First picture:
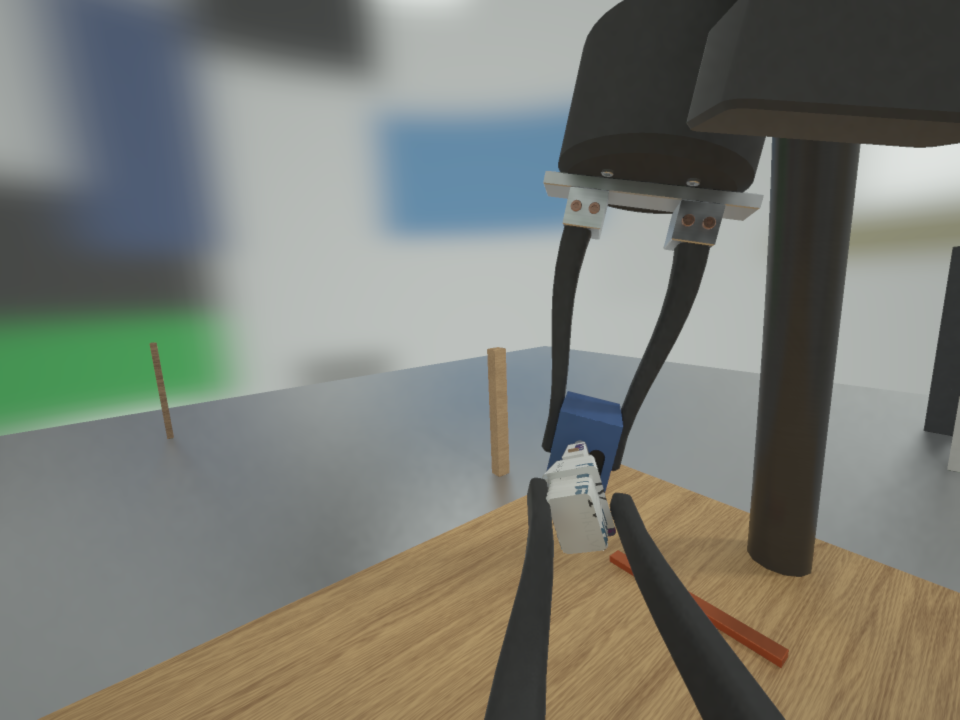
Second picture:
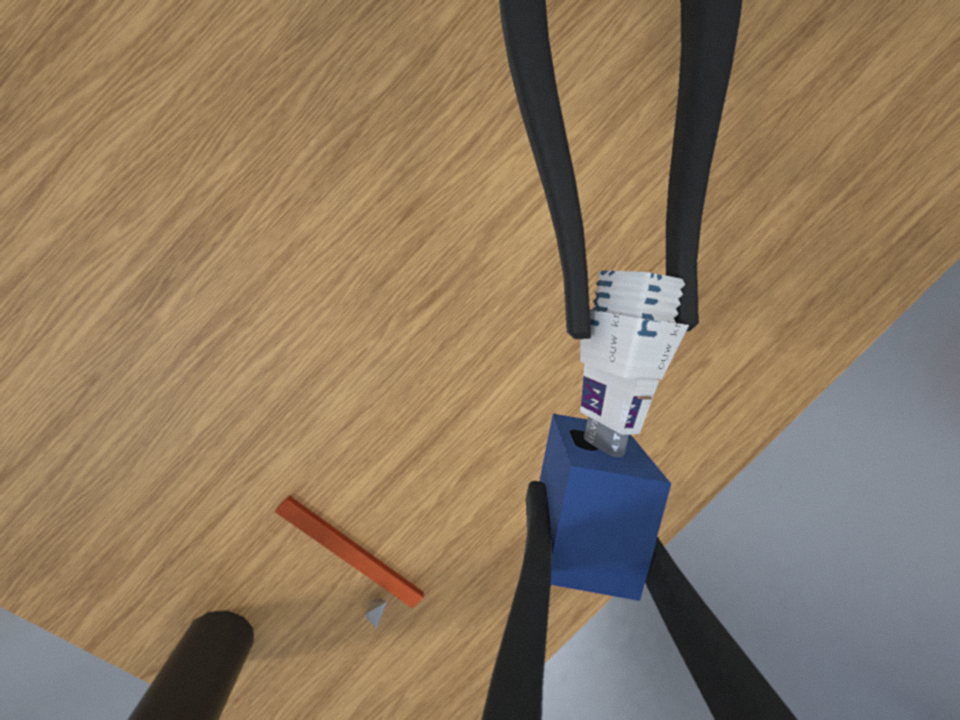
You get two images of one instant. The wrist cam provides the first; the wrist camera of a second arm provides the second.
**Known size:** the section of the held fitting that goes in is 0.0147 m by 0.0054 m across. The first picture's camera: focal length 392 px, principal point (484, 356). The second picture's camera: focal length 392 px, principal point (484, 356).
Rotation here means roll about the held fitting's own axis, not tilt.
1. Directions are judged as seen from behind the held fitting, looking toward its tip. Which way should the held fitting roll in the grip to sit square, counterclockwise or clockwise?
Clockwise

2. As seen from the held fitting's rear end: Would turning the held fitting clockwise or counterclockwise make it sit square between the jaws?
Clockwise

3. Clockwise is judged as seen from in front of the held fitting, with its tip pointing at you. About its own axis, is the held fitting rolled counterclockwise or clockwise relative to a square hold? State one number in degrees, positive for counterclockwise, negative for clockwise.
-28

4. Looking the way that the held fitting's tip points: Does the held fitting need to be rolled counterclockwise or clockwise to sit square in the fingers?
Clockwise
